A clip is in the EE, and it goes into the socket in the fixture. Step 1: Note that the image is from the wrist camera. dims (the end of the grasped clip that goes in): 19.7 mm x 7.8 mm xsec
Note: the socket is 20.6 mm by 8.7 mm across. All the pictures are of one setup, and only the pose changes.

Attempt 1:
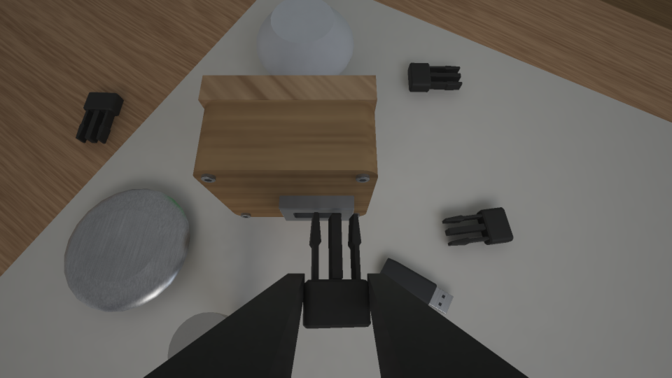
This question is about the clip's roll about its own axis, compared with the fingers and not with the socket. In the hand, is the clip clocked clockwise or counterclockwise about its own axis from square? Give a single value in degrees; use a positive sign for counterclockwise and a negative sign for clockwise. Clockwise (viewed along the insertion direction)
-11
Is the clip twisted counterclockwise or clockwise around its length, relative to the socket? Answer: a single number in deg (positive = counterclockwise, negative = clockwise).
-11
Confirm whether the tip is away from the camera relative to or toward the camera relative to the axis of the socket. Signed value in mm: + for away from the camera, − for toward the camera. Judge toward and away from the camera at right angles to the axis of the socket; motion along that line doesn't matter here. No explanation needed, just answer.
-8.0
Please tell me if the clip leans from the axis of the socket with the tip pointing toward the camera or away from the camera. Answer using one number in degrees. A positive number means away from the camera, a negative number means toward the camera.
2
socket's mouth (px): (317, 215)

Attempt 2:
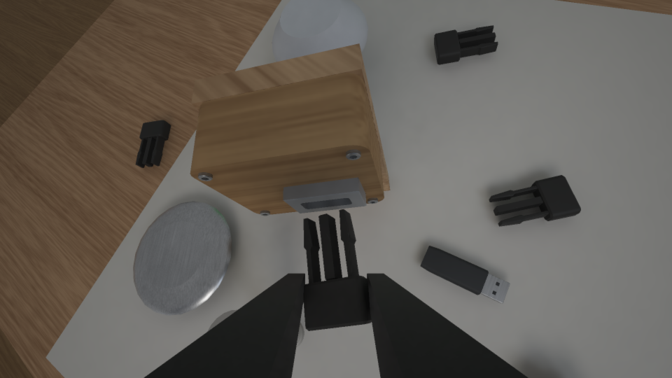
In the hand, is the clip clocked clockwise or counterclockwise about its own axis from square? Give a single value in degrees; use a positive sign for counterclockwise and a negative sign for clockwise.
22
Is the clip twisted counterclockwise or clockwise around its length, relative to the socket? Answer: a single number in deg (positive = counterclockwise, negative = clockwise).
8
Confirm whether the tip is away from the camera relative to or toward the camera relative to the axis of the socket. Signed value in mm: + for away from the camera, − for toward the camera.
-0.1
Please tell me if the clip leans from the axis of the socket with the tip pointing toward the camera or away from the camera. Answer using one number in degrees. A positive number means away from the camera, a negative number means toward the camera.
1
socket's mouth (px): (326, 203)

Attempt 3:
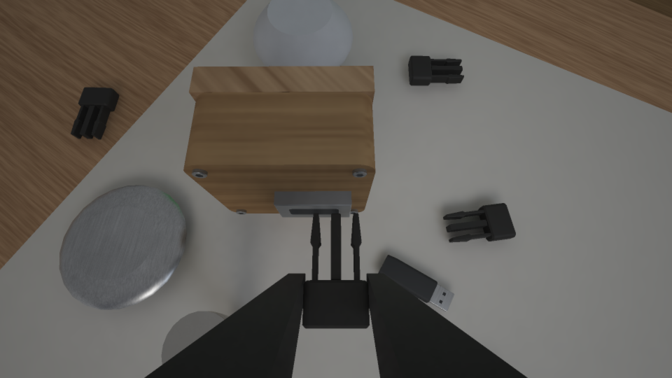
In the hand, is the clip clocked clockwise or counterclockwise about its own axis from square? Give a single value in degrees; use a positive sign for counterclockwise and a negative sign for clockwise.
0
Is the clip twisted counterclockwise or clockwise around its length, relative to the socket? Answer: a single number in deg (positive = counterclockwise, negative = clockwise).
0
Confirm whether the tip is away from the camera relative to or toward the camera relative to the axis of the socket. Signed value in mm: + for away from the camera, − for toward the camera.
-4.7
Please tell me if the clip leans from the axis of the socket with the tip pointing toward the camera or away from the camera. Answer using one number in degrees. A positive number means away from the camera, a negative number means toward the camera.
1
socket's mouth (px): (314, 211)
